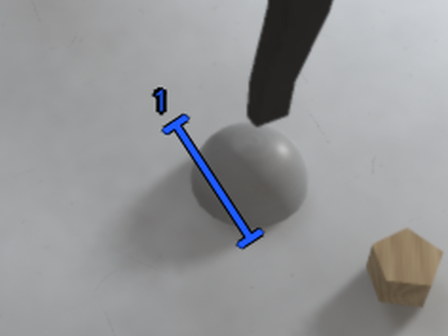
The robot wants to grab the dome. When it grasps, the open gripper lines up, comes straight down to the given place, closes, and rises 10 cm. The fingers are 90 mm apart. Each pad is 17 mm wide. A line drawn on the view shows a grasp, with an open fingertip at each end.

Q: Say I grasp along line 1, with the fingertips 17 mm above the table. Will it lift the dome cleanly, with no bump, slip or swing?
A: No.
